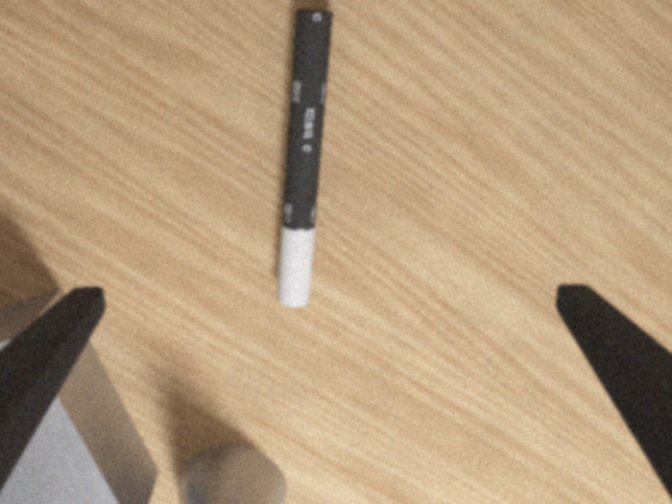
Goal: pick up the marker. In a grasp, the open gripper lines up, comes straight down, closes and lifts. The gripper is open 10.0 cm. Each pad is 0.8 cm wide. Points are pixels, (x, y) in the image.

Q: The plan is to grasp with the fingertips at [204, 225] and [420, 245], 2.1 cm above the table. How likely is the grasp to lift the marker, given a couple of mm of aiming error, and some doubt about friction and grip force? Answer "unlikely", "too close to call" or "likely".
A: unlikely
